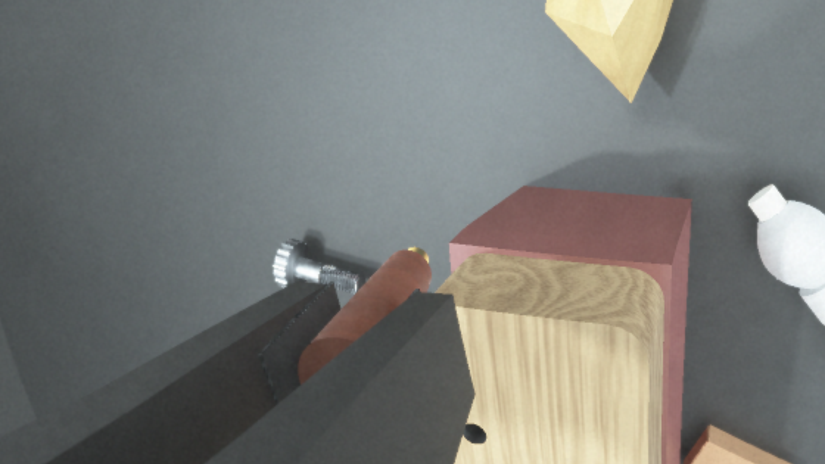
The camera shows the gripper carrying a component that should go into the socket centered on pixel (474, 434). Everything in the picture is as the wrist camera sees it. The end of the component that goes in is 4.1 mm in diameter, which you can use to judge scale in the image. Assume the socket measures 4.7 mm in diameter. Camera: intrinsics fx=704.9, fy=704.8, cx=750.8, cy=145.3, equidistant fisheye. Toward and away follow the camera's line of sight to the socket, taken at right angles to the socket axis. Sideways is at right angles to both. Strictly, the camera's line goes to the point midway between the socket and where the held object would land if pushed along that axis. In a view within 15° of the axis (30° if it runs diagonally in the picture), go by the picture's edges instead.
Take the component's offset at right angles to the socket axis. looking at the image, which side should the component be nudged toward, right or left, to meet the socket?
right

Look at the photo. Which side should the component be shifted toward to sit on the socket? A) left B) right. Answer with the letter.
B

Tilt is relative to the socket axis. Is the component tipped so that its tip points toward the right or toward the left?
Its tip points toward the left.

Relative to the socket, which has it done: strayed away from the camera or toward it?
toward

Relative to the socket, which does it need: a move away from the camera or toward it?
away
